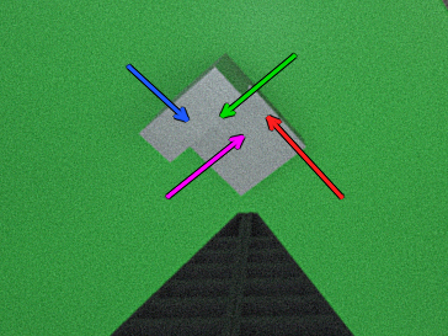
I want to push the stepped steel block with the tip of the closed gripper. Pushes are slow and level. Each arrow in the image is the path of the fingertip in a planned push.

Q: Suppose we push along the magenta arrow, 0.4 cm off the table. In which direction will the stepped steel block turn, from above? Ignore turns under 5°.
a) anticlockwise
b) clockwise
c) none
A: a

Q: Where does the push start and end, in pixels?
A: From (167, 196) to (242, 137)
